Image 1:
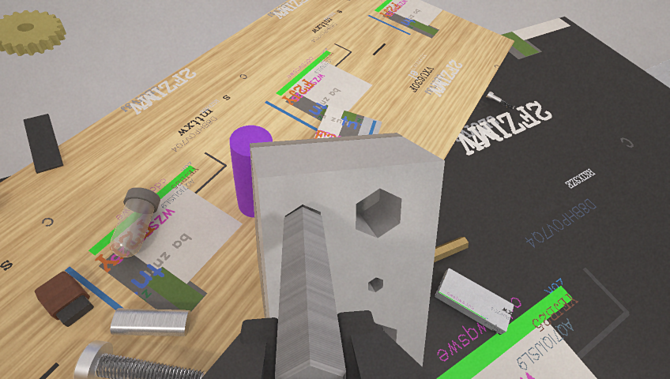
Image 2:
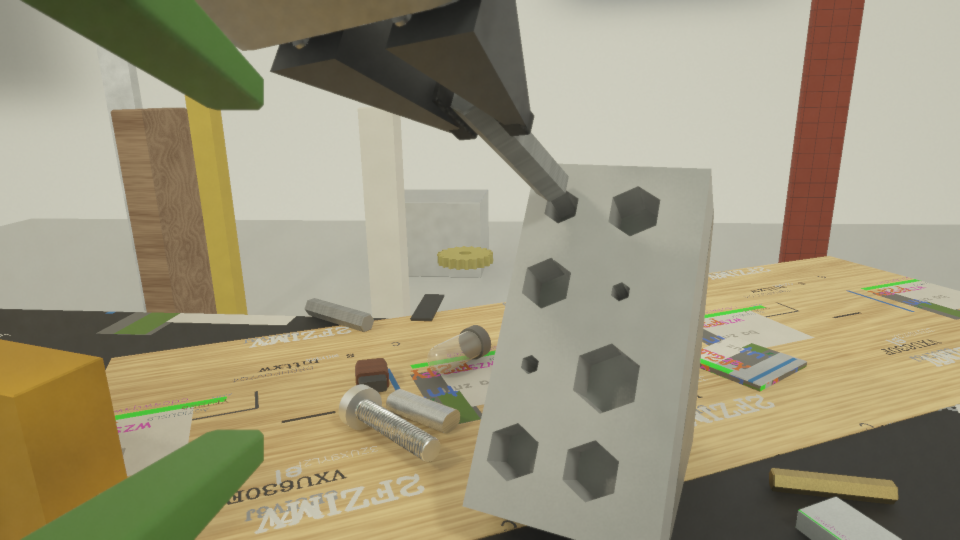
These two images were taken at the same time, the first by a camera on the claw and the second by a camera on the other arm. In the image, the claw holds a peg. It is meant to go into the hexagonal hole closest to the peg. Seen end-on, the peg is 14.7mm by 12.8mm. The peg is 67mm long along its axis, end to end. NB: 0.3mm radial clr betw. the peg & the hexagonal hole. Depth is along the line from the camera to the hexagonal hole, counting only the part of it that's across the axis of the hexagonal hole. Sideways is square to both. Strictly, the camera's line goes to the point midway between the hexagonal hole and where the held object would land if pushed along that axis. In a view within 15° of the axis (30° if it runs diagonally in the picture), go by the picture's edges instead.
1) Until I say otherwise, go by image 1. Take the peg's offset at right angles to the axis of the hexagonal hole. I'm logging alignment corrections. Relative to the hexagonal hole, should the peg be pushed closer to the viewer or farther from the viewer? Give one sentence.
It should be pushed farther from the viewer.

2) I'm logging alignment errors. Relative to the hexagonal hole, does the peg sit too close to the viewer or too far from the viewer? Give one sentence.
It sits too close to the viewer.

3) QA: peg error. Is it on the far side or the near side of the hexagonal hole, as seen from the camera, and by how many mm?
Near side, 5 mm

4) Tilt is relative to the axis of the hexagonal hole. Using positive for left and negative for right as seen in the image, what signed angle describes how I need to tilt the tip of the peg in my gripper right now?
9°

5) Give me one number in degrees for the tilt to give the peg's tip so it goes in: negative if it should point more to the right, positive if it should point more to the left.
+9°

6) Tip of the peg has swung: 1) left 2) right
2

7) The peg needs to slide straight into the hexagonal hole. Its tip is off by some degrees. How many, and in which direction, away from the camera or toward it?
3 degrees, away from the camera.
